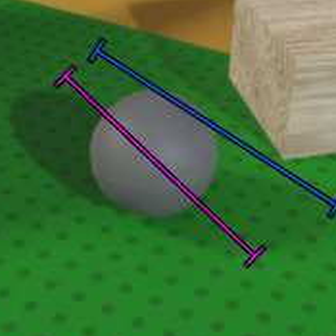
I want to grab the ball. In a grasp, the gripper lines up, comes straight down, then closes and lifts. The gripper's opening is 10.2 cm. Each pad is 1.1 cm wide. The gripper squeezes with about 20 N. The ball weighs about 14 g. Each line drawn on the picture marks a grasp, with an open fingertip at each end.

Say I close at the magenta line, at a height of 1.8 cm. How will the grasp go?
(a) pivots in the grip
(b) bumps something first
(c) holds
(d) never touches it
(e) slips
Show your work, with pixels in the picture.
Open fingertips: [65, 76] and [254, 256]
Way in: clear.
The fingers overlap it by 1.8 cm from their tips.
Width at the pads: 3.5 cm
Once gripped, the pads press on it head-on.
Weight: about 14 g
Center of mass: [153, 153], 0.2 cm horizontally from the middle of where it's gripped
The pads can hold that.
Answer: c
